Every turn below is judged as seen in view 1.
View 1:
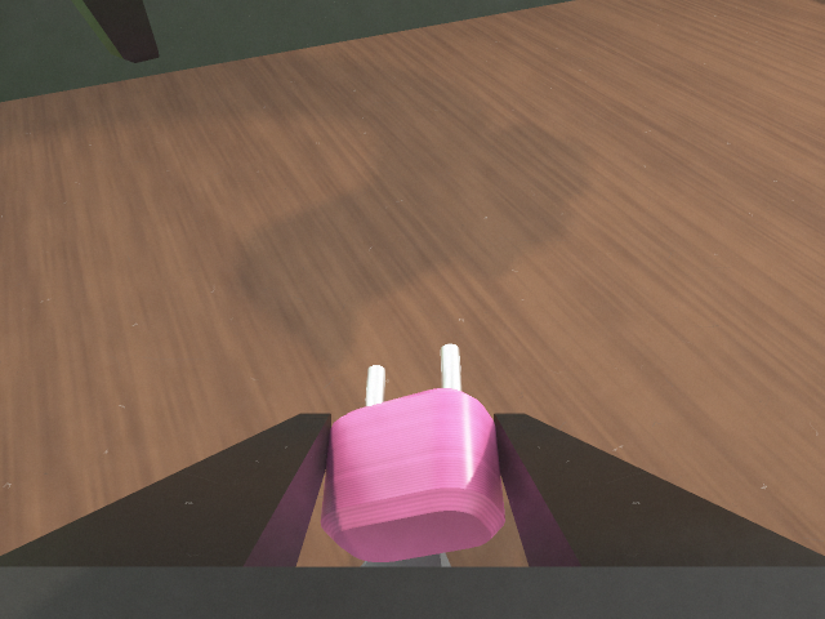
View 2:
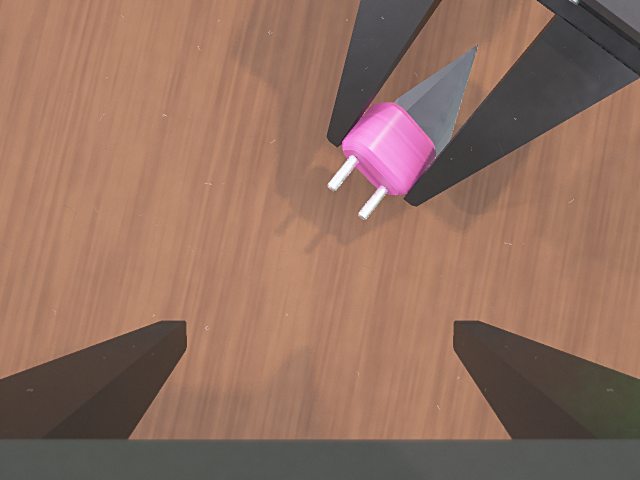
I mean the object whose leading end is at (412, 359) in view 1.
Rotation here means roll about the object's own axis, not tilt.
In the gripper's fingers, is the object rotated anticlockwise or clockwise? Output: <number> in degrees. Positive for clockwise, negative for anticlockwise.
-25
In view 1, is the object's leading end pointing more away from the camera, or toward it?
away
